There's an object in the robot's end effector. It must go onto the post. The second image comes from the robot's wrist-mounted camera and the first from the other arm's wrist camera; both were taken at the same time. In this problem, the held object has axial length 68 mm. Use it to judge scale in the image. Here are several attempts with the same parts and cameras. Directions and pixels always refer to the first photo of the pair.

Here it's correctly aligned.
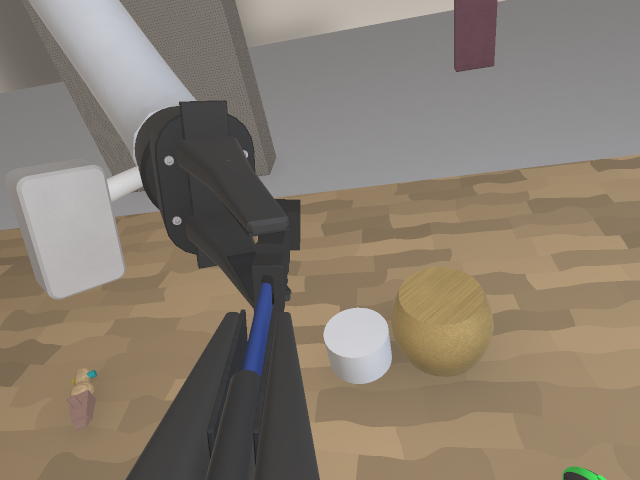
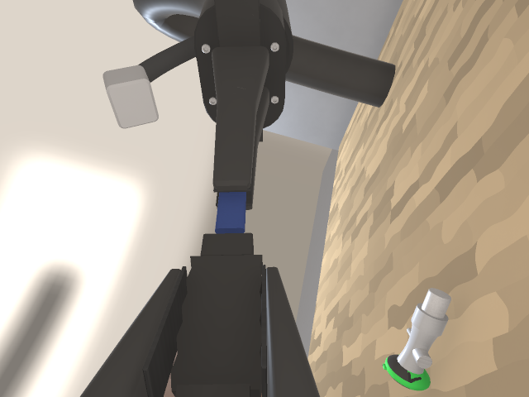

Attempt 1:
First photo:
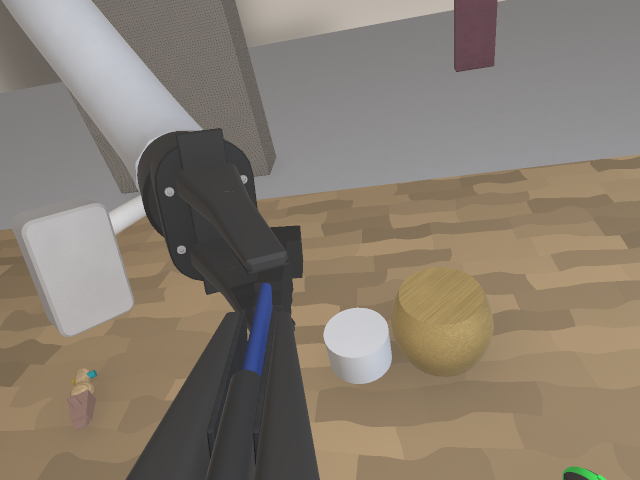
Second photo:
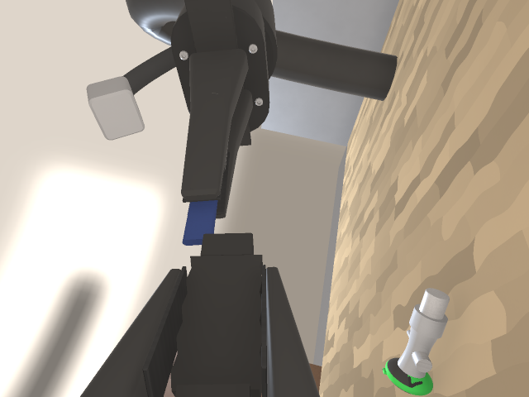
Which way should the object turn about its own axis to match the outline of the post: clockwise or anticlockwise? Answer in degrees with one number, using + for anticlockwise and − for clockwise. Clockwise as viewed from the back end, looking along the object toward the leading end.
4

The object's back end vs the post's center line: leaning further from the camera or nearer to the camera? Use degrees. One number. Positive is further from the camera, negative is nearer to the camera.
0

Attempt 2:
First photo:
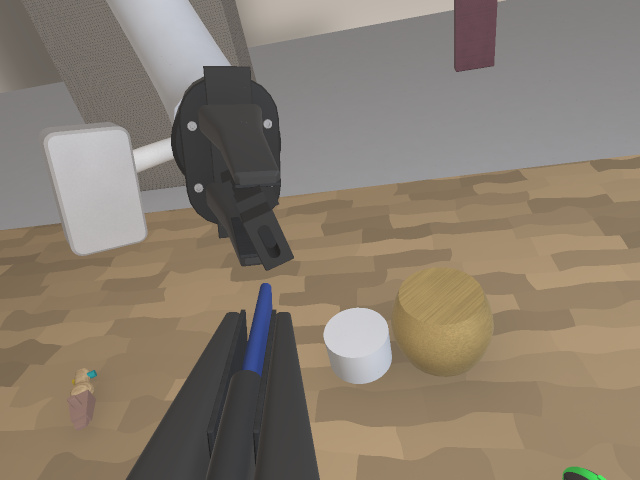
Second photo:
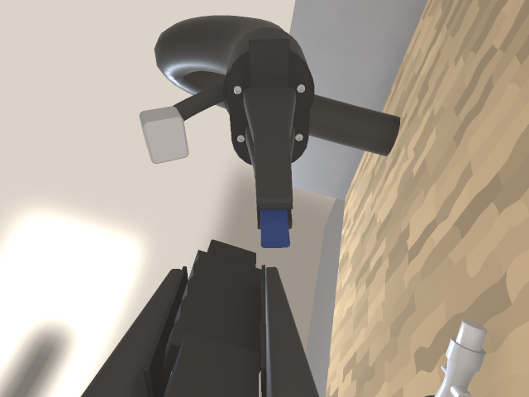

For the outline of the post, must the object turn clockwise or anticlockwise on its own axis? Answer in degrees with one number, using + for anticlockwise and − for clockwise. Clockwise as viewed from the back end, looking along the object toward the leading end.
21

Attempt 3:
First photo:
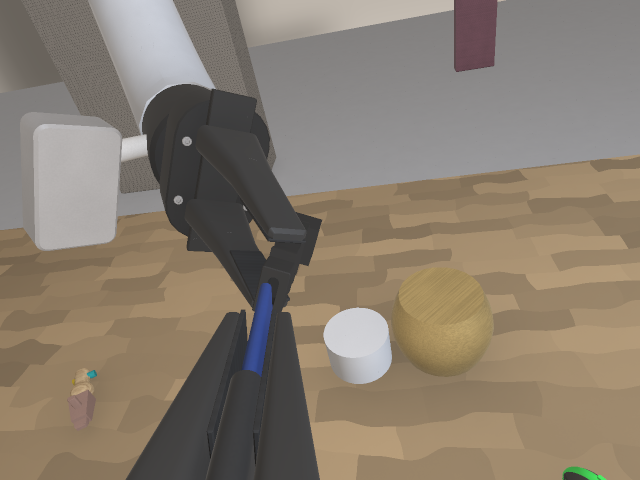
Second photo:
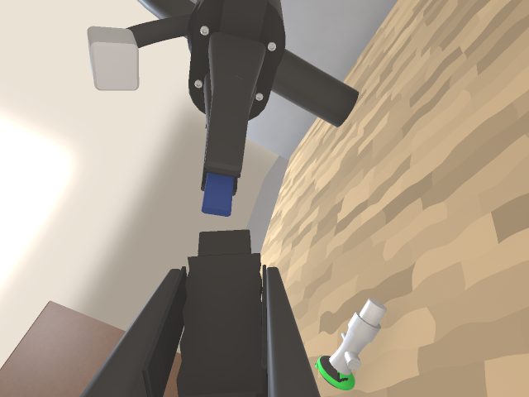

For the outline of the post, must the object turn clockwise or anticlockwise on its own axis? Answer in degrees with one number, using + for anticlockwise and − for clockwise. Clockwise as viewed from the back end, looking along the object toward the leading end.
-14

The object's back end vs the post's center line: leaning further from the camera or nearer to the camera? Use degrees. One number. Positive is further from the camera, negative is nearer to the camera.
3
